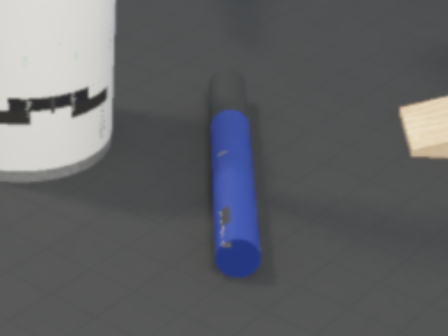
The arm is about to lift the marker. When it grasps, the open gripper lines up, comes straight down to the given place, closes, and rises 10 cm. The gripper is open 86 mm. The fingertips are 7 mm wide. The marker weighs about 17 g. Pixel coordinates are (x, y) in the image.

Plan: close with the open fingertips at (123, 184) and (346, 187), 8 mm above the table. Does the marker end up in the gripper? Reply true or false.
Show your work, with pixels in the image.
Way in: clear.
The fingers overlap it by 8 mm from their tips.
Width at the pads: 15 mm
Once gripped, the pads press on it about 5° from head-on.
Weight: about 17 g
Center of mass: (231, 161), 19 mm horizontally from the middle of where it's gripped
The pads can hold that.
Answer: true
